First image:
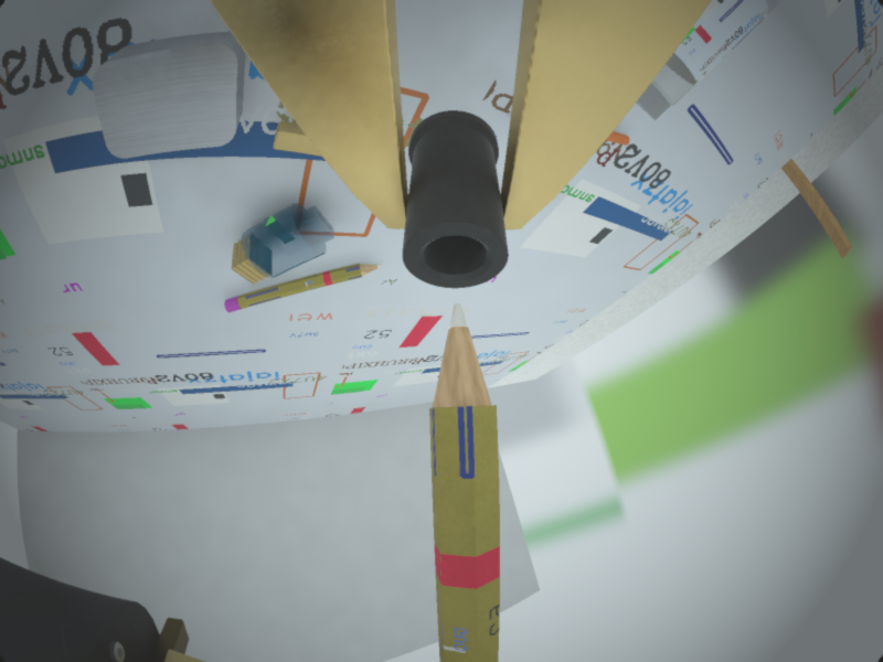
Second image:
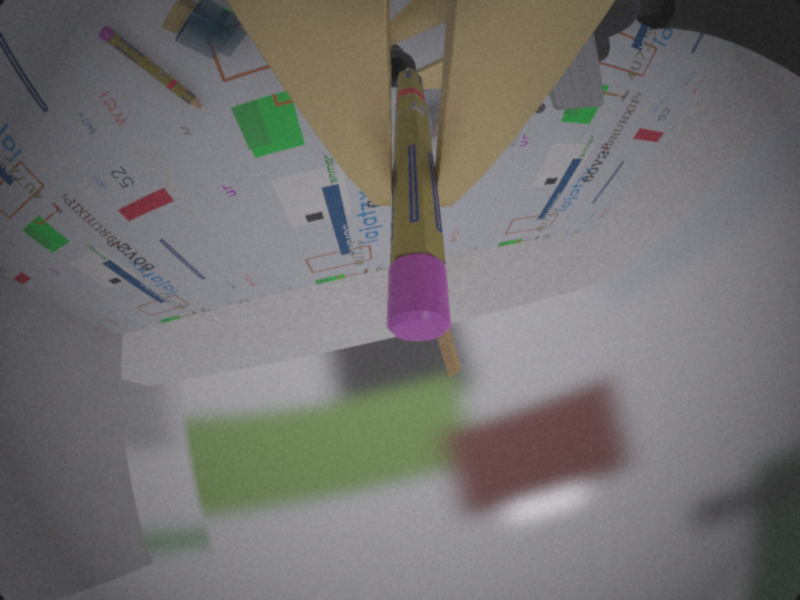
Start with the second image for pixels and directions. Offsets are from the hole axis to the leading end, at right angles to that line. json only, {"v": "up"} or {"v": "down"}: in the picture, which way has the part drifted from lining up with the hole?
{"v": "up"}

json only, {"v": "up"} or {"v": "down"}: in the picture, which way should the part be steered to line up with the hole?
{"v": "down"}

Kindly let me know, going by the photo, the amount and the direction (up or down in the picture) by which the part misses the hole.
Up, 2 mm

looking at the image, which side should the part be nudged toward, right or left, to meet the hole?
left

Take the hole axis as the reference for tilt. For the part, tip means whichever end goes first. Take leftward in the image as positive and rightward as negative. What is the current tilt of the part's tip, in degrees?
-9°

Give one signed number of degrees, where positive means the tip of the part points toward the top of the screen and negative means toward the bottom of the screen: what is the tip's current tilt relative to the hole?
8

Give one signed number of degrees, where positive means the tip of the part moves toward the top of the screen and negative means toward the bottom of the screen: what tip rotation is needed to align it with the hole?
-8

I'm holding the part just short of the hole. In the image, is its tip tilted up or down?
Up
